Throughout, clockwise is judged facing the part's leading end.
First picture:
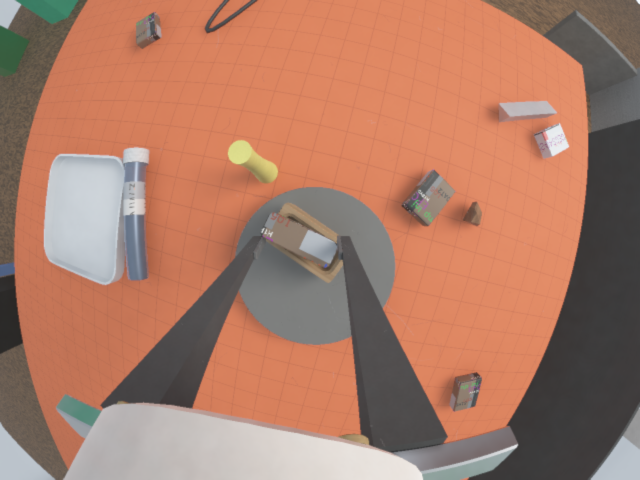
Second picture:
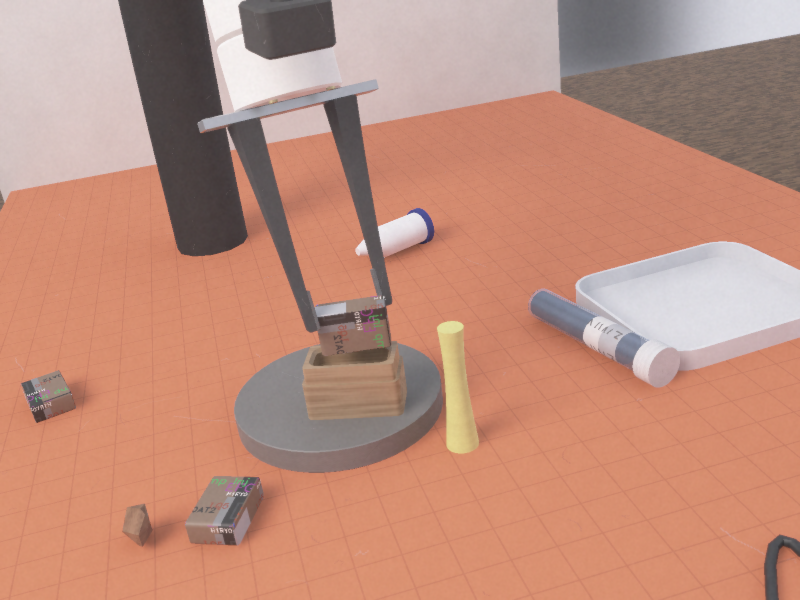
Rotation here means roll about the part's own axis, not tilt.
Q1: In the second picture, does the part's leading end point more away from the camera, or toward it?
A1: Away
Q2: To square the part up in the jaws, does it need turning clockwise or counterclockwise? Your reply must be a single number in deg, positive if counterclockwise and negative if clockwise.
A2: -26
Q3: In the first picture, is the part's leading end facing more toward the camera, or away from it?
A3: Away
